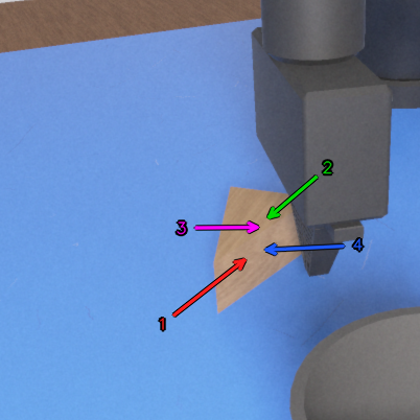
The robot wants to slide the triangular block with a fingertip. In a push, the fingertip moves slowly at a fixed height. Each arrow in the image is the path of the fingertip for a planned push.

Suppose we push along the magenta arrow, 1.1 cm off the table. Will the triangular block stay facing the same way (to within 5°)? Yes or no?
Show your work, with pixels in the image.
The push goes from [196, 227] to [257, 227].
In the image, it goes mostly right.
The center of mass is at [255, 237]. Projected to the push's height, it's at [256, 241].
The push's line passes above the center of mass.
Pushing right, above the center of mass, turns it clockwise.
Answer: No
